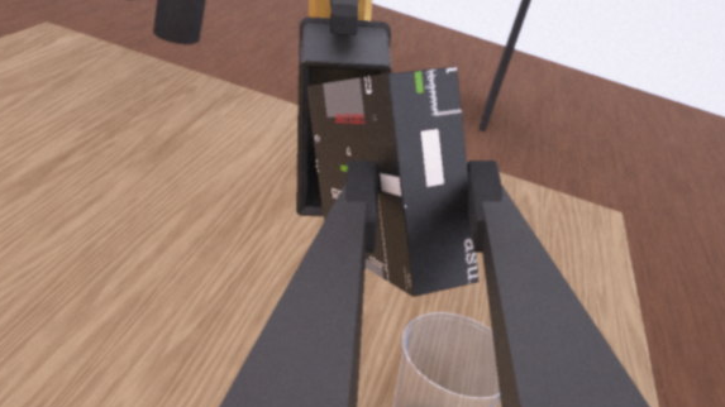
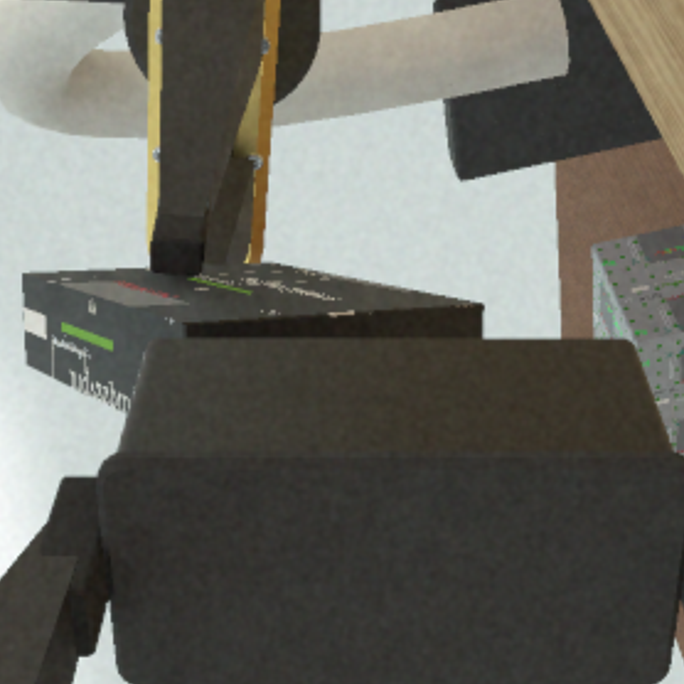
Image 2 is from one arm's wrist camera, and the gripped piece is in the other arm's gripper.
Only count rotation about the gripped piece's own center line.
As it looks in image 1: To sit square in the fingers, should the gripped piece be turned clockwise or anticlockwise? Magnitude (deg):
clockwise, 7 degrees
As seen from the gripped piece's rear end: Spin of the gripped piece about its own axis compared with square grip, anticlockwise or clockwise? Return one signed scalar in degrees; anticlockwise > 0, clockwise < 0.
7
